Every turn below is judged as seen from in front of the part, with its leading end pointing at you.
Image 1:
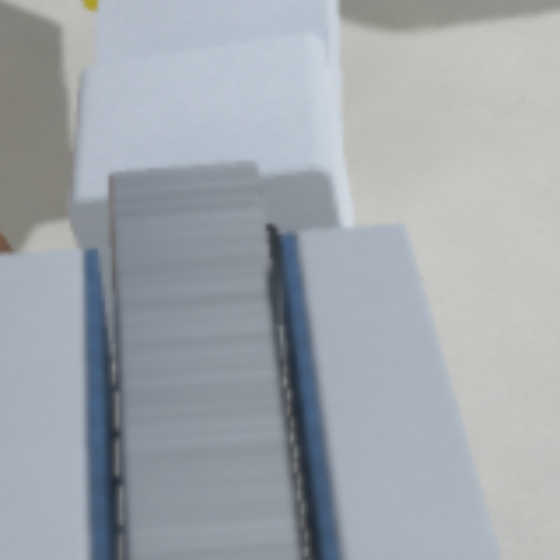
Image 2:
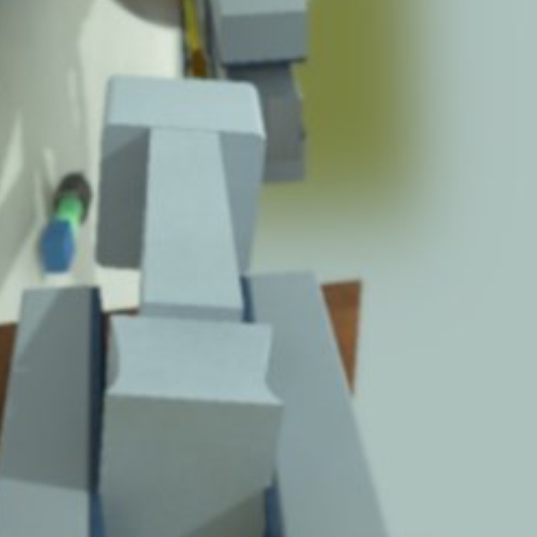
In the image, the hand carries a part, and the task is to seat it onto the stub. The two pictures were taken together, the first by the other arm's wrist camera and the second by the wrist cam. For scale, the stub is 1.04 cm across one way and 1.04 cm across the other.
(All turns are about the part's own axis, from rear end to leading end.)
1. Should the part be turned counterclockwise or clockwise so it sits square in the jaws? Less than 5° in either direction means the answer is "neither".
clockwise
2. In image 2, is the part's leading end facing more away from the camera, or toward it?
away
